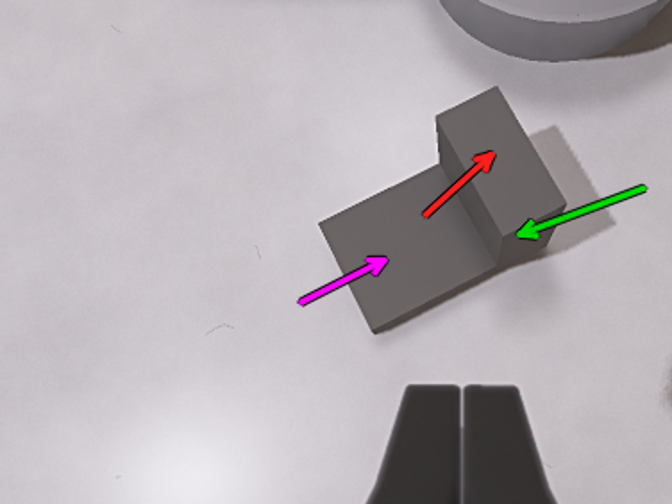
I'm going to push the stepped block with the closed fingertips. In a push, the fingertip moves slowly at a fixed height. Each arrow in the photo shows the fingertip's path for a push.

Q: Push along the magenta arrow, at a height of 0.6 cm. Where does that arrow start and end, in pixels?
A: From [301, 302] to [384, 260]

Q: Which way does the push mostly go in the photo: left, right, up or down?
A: right

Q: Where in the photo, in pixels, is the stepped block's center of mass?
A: [463, 209]

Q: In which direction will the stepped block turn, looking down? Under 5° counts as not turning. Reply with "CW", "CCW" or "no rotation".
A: no rotation
